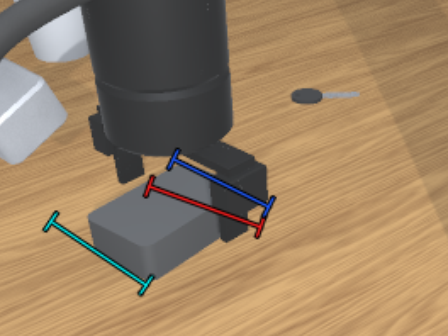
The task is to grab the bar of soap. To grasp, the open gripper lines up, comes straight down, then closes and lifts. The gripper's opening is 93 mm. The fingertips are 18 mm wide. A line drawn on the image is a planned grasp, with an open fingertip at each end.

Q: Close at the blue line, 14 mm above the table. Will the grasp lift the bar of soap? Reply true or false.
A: false
